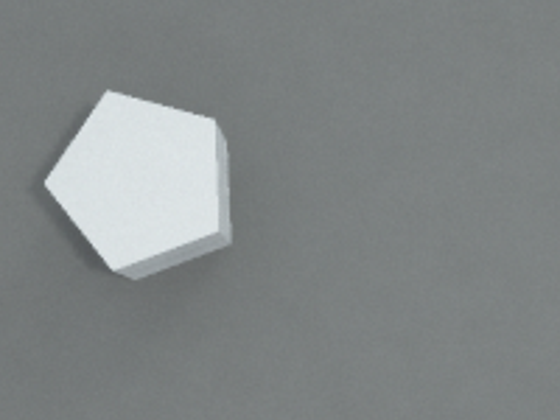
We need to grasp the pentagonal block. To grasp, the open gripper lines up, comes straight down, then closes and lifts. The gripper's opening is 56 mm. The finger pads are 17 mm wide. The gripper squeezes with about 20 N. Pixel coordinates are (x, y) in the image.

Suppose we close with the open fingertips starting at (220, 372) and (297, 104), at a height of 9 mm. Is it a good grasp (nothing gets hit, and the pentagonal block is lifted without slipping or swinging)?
No.
